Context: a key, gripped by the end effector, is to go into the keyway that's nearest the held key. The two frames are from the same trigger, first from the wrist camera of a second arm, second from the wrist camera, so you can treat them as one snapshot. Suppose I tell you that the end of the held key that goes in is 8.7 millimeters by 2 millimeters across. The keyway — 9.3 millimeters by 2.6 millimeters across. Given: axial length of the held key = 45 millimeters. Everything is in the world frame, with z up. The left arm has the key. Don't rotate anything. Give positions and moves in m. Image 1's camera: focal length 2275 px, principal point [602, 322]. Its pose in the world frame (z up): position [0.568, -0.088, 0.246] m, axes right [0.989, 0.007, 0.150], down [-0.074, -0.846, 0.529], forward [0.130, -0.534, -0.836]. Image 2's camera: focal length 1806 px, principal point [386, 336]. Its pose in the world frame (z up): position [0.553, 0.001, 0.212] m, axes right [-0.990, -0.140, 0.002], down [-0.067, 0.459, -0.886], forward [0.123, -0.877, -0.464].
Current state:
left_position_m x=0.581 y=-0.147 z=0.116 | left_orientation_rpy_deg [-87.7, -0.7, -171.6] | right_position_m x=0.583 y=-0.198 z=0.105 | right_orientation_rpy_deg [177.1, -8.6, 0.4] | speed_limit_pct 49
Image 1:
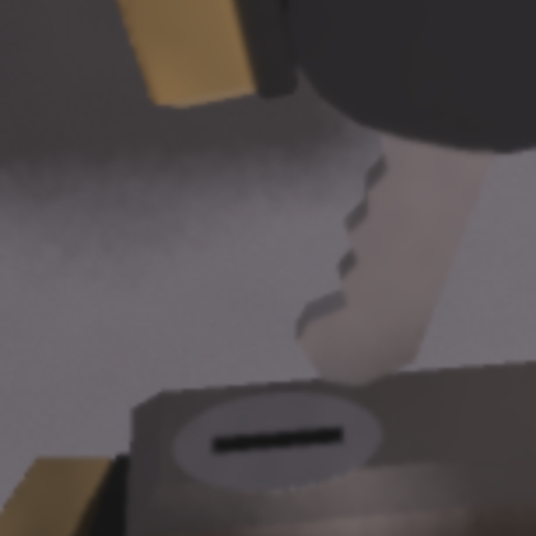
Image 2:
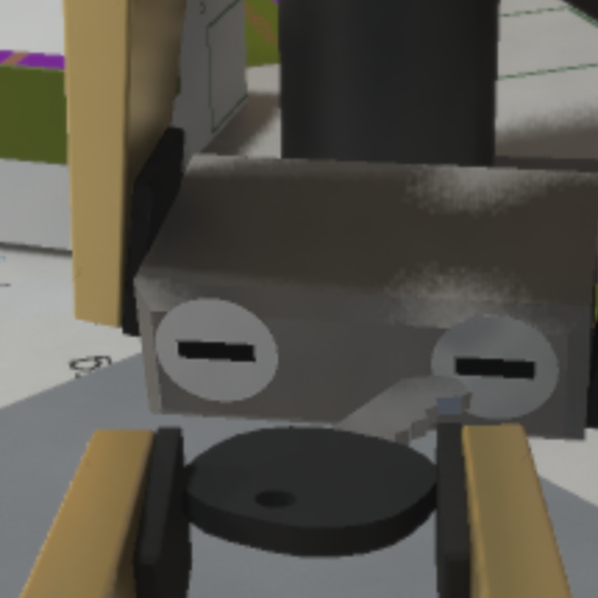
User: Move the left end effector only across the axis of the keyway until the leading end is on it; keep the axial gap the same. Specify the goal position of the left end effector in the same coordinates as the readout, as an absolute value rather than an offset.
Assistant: x=0.576 y=-0.147 z=0.115

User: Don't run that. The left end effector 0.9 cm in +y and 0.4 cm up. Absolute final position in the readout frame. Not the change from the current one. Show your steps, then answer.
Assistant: Now at x=0.581 y=-0.147 z=0.116
Move by x=0.000 y=0.009 z=0.004
x: 0.581 + 0.000 = 0.581
y: -0.147 + 0.009 = -0.138
z: 0.116 + 0.004 = 0.120
Answer: x=0.581 y=-0.138 z=0.120
